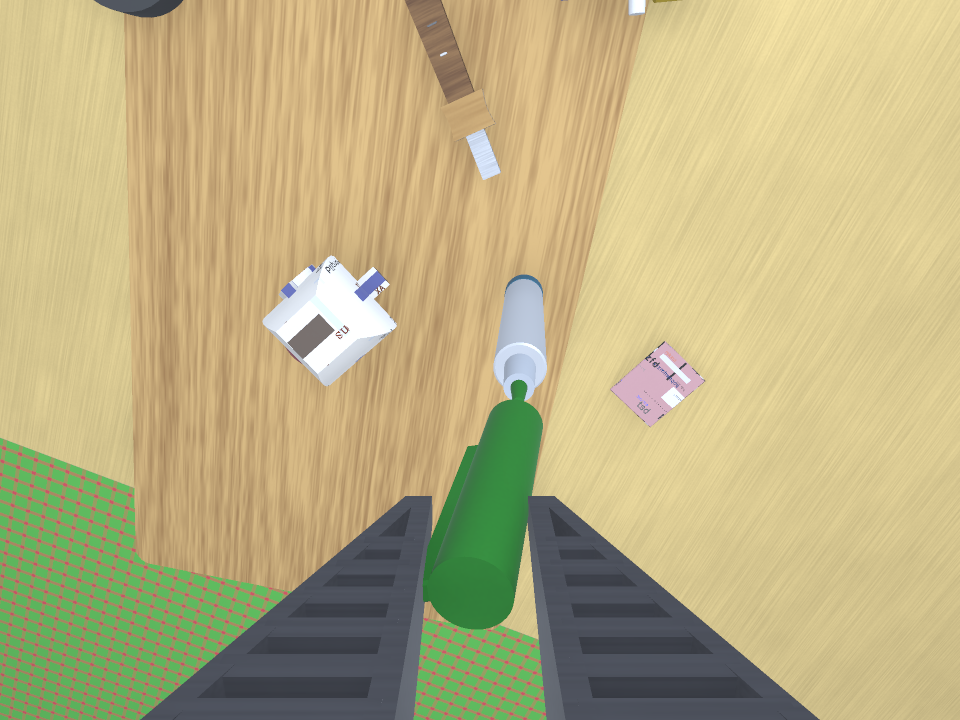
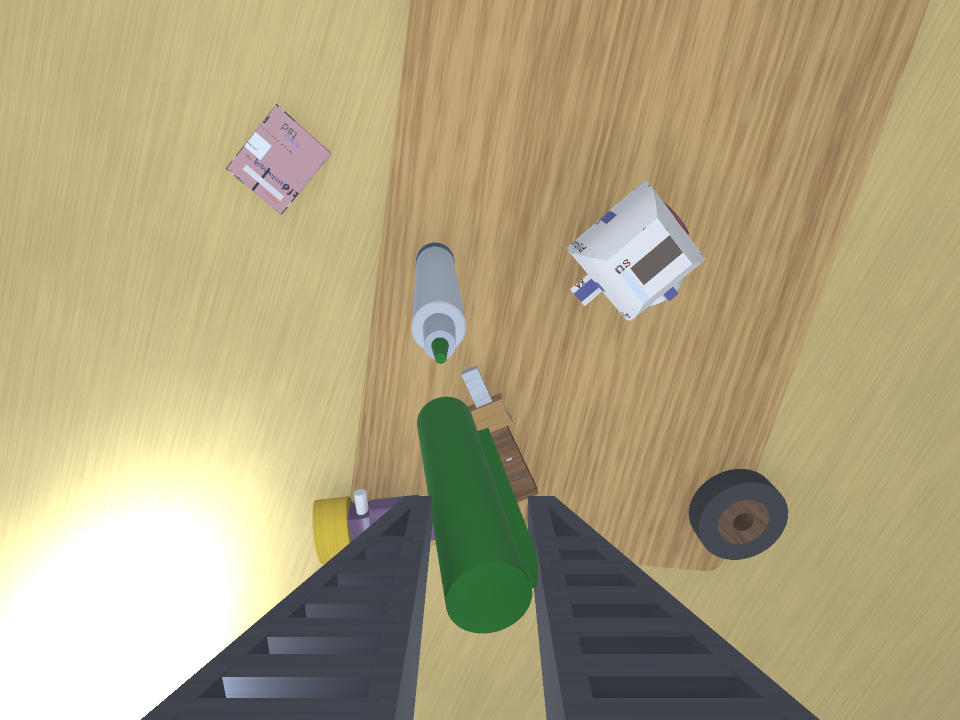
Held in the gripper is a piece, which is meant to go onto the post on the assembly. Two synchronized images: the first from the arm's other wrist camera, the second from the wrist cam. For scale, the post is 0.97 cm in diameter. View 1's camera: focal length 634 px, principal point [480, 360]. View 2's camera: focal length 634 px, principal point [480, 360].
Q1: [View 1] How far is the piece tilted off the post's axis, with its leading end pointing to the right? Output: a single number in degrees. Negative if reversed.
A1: +5
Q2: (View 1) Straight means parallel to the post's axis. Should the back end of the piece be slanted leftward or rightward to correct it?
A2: It should be slanted rightward.
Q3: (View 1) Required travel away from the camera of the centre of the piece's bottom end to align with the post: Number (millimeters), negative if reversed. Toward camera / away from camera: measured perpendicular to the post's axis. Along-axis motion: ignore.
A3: +6
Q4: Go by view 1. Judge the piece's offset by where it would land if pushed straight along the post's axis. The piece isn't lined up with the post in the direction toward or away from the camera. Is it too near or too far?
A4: Too near
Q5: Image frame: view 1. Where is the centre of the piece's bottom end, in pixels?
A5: [515, 424]
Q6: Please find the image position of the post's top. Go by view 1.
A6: [518, 402]
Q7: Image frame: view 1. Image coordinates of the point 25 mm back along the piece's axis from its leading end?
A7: [500, 480]
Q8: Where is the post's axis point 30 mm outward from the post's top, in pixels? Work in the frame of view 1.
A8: [515, 456]
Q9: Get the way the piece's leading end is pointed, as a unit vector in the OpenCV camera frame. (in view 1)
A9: [0.16, -0.33, 0.93]
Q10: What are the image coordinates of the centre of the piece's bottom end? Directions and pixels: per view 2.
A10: [444, 421]
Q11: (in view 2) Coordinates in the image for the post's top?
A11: [440, 358]
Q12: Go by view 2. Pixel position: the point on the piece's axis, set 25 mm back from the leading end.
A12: [459, 480]
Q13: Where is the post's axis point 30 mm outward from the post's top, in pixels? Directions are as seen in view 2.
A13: [443, 407]
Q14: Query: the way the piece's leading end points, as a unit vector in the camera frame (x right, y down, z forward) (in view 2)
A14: [-0.16, -0.36, 0.92]
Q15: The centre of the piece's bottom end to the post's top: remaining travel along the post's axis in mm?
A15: 25 mm
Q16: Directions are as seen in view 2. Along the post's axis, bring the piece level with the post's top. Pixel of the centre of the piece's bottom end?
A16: [442, 378]
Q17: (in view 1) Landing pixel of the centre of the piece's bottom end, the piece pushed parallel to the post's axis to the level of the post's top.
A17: [517, 382]
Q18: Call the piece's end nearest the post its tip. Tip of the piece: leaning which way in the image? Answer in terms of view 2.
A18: Left
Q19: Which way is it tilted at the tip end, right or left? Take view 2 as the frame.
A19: left
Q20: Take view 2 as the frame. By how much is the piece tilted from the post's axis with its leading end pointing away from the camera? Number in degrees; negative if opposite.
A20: -1
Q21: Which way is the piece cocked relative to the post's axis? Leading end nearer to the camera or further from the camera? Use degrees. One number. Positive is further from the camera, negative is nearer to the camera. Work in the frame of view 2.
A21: -1
